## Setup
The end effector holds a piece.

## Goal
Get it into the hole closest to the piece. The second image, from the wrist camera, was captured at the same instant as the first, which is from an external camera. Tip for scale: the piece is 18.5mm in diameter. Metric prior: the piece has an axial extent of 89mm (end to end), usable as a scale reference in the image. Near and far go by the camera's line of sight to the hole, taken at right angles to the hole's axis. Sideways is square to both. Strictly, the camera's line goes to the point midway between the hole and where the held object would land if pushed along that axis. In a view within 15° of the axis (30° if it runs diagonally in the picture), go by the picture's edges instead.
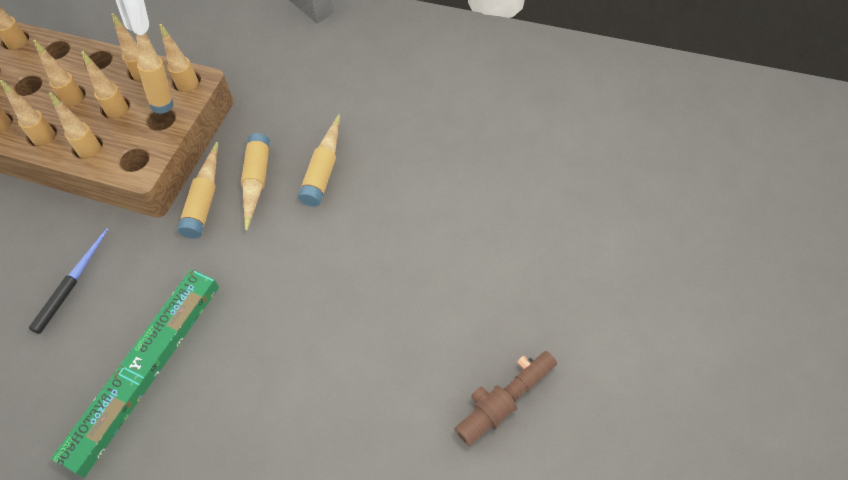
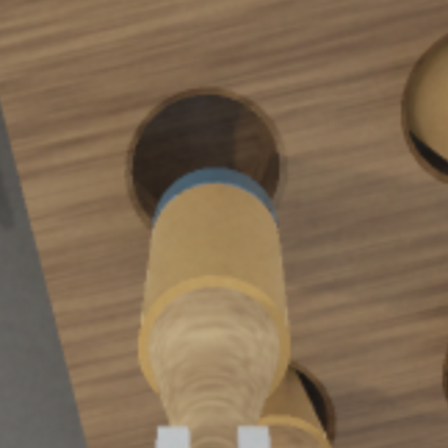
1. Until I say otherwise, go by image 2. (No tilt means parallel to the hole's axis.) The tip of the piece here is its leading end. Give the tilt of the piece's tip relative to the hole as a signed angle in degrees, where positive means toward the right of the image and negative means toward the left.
+6°
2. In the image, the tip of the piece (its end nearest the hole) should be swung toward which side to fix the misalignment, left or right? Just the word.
left
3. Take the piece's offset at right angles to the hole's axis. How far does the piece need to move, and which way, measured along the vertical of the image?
6.5 mm toward the top
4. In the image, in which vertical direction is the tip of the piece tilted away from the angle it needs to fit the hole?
Up
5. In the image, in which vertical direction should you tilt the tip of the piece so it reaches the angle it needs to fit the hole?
Down
